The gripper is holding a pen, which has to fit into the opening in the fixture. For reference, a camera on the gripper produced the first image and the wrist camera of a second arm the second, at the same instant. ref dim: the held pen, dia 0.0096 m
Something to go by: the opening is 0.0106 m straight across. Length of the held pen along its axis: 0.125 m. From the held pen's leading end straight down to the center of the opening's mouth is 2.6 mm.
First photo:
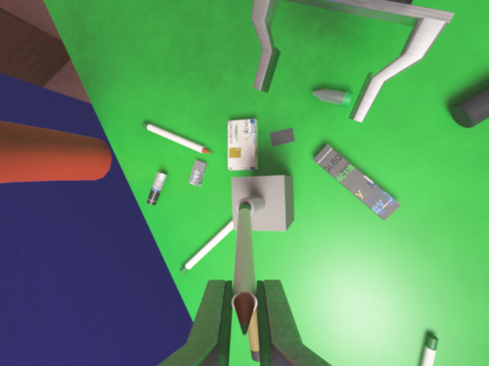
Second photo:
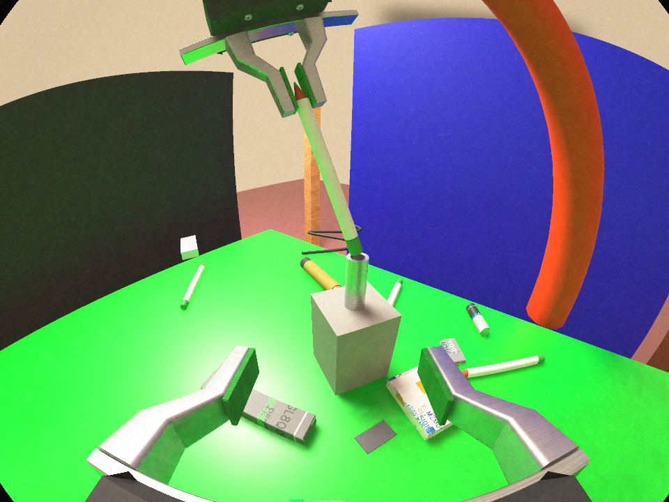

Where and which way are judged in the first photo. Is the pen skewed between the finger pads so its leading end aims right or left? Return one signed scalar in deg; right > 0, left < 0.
0
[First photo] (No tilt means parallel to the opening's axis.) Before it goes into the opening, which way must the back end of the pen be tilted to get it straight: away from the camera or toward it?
The back end must be tilted 13° away from the camera.
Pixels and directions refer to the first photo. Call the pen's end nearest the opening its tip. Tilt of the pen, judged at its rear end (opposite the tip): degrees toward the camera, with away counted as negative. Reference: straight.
13°
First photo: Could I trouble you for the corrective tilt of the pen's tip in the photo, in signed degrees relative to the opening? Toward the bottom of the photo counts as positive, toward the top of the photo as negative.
+17°
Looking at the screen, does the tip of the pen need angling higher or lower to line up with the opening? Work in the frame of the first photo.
Lower
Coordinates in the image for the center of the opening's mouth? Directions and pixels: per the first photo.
[244, 207]
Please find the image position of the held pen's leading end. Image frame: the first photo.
[244, 208]
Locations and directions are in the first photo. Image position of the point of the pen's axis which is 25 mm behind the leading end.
[244, 220]
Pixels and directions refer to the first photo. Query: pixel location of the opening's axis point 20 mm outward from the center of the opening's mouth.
[236, 210]
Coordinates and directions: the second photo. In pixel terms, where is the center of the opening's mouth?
[357, 256]
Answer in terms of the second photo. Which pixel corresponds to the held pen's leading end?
[356, 253]
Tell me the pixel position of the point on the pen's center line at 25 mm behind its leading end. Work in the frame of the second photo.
[345, 220]
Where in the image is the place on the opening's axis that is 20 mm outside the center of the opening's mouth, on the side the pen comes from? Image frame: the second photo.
[359, 230]
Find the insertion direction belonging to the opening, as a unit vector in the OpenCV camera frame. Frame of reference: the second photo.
[-0.03, 0.90, 0.44]
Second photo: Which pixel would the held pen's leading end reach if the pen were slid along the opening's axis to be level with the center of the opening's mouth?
[356, 256]
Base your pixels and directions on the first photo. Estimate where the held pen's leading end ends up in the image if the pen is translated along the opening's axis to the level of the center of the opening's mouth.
[245, 208]
